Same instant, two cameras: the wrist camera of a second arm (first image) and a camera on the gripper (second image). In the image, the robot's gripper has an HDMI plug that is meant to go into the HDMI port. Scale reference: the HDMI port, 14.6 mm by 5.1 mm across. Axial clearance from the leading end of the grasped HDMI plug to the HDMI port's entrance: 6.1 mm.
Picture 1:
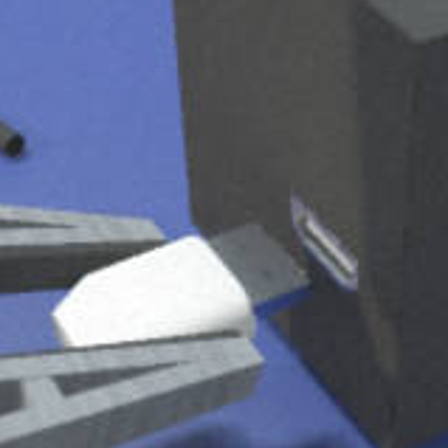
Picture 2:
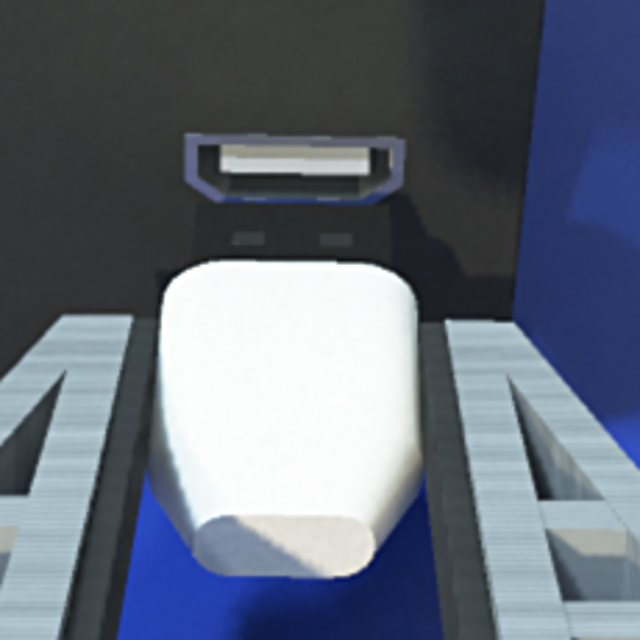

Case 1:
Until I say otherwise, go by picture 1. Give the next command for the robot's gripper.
It's lined up and straight, so guide it straight in.
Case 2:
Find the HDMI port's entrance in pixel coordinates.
[324, 247]
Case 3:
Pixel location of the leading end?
[284, 263]
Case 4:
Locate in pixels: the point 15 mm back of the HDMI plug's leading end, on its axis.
[182, 304]
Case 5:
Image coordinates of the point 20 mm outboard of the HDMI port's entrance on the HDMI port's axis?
[191, 301]
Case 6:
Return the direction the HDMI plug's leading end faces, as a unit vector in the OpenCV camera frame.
[0.85, -0.38, 0.37]
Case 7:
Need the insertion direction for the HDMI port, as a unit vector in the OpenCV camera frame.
[0.85, -0.38, 0.37]
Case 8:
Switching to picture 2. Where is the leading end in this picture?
[292, 224]
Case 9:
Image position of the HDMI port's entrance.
[294, 172]
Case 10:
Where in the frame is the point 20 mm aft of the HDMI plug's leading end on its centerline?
[287, 421]
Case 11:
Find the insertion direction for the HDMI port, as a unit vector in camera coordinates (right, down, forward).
[-0.05, -0.57, 0.82]
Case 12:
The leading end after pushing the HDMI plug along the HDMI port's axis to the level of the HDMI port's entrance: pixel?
[294, 172]
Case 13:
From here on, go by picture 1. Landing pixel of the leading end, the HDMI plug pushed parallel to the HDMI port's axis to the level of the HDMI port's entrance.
[324, 247]
